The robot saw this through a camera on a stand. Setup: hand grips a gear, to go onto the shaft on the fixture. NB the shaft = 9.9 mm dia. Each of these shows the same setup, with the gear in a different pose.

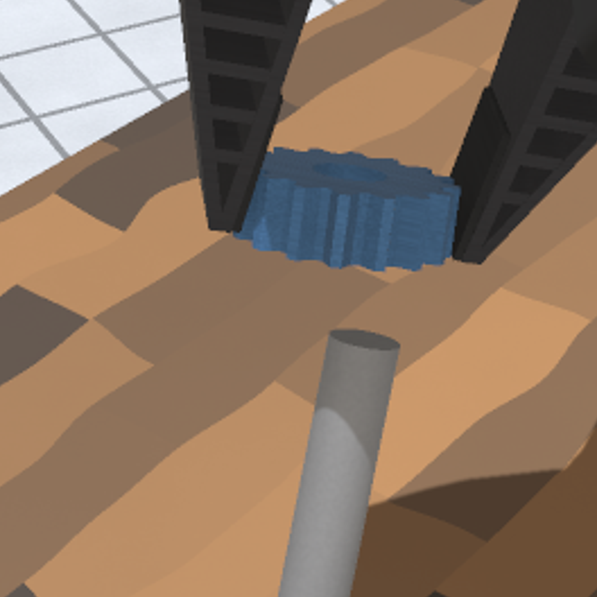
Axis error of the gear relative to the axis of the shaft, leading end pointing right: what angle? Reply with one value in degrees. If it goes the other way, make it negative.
3
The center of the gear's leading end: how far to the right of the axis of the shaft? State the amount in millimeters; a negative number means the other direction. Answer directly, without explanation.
-5.7
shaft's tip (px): [364, 339]
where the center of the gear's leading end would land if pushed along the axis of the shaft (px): [324, 326]
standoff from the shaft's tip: 12.2 mm

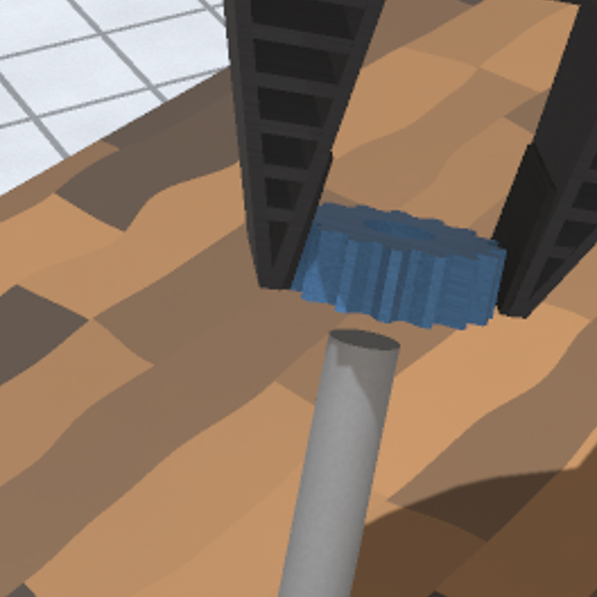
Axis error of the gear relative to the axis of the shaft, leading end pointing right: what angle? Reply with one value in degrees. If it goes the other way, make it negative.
0
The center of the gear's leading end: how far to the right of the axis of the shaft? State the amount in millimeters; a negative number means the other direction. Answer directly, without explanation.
1.7
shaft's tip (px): [364, 339]
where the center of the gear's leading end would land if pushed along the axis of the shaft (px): [378, 334]
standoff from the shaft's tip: 5.3 mm

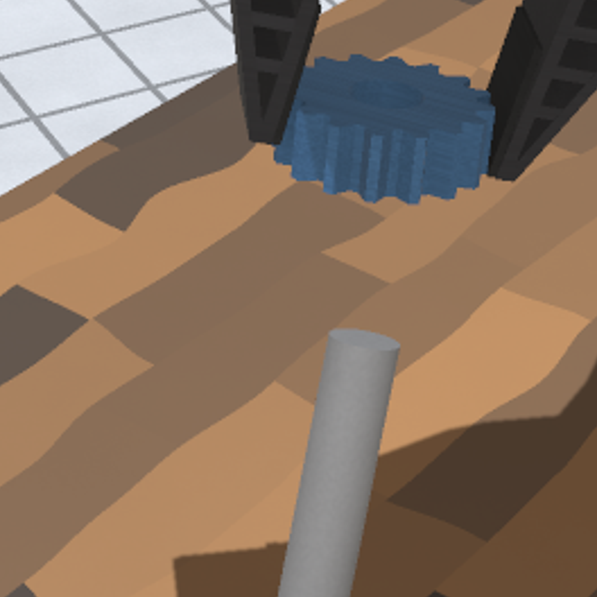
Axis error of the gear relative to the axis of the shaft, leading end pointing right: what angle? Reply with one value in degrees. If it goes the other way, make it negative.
4
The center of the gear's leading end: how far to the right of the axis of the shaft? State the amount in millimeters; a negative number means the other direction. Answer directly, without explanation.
-2.8
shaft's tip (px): [364, 339]
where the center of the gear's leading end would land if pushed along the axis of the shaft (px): [348, 317]
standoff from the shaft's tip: 23.3 mm

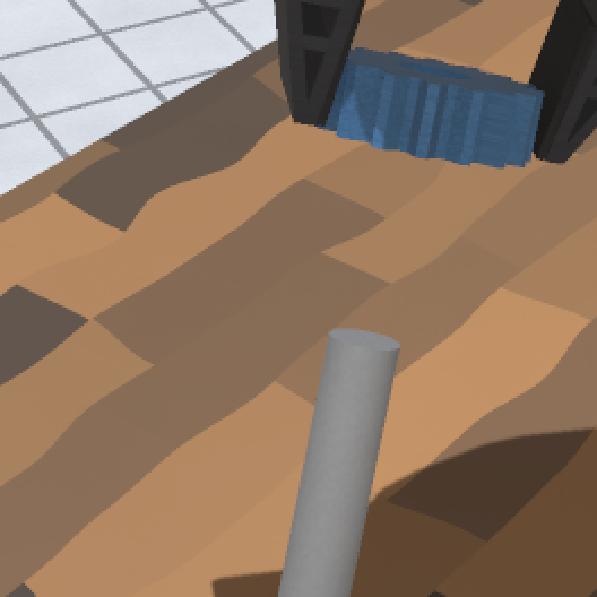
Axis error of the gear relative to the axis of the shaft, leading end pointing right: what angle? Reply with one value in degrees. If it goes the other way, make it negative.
0
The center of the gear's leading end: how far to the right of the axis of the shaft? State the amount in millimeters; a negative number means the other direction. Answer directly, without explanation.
2.3
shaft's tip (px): [364, 339]
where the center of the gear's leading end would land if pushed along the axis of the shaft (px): [382, 337]
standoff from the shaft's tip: 28.0 mm

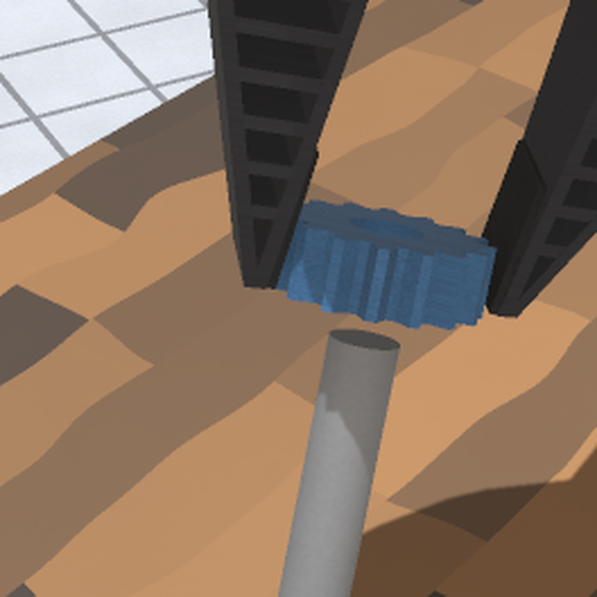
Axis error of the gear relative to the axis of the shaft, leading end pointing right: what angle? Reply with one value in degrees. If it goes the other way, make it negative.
0
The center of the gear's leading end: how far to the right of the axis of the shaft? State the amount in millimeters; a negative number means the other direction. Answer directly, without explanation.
0.0
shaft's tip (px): [364, 339]
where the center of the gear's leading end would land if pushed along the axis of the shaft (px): [364, 339]
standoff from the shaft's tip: 6.0 mm

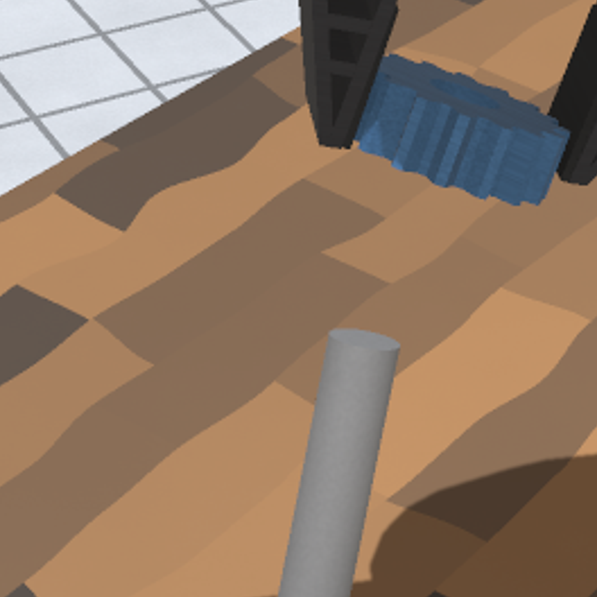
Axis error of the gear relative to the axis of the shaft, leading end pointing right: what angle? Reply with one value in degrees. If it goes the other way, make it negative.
-9
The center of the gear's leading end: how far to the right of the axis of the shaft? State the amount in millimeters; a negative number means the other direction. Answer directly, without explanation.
5.3
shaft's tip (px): [364, 339]
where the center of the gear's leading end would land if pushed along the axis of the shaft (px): [403, 344]
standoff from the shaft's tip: 26.2 mm

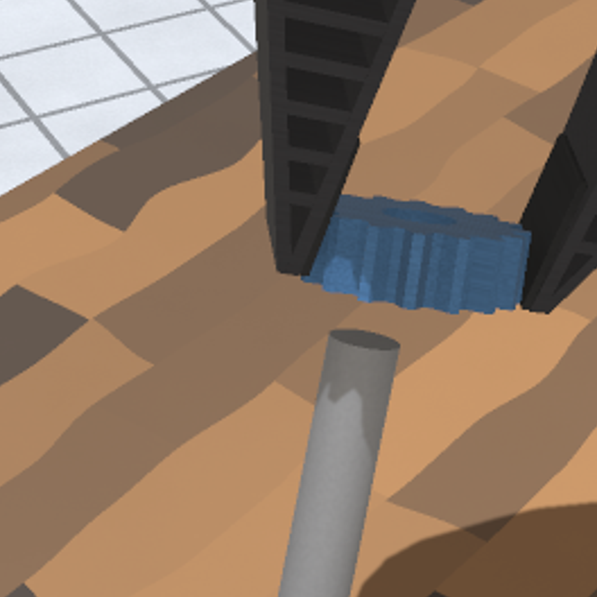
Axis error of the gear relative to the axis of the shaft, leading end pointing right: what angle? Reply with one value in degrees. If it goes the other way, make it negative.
3
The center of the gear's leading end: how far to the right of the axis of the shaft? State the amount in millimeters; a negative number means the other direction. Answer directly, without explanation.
4.5
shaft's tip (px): [364, 339]
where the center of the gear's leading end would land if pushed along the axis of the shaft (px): [395, 352]
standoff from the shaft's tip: 9.1 mm

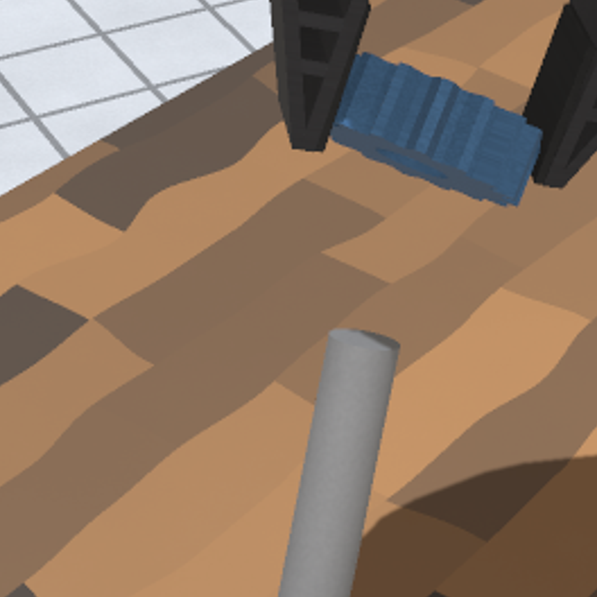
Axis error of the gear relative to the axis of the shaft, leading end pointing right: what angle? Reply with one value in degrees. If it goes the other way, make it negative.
-11
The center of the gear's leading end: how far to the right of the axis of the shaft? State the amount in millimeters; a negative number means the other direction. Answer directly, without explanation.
1.6
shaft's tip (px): [364, 339]
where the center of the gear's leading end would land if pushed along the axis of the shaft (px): [374, 350]
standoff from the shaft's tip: 25.8 mm
